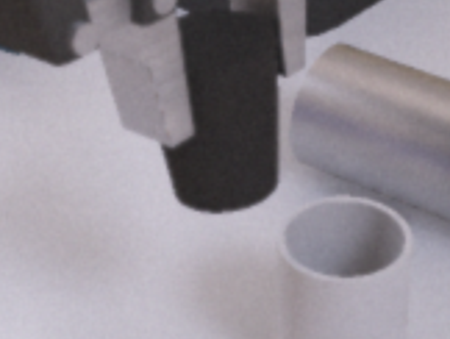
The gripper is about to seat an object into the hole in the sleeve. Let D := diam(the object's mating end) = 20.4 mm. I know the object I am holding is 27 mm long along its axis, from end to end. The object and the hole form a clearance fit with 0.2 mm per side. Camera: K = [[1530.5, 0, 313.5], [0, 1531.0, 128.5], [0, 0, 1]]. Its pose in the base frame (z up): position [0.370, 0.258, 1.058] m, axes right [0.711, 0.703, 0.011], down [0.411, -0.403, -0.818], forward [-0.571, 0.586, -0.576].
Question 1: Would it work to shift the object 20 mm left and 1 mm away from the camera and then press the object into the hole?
Not yet. That move goes the wrong way. Tilt the object's rear end 5° right and 6° toward the camera, pivoting on its bottom. Move the object 20 mm right and 1 mm away from the camera. Then slide it straight in.
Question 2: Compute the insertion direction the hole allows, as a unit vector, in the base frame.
[0.00, 0.00, -1.00]
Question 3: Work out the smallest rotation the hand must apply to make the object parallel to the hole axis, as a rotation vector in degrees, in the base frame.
[0, 8, 0]
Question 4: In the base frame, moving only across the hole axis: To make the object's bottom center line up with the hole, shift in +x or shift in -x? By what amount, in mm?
+x, 13 mm
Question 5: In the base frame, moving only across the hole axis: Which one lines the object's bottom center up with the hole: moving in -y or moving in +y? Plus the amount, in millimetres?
+y, 15 mm
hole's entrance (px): x=344, y=237
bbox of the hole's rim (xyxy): [284, 201, 405, 277]
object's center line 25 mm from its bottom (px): x=208, y=50
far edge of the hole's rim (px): x=343, y=200
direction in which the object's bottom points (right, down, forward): [0.09, 0.87, 0.49]
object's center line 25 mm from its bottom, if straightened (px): x=222, y=57
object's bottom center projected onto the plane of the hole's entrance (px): x=228, y=242
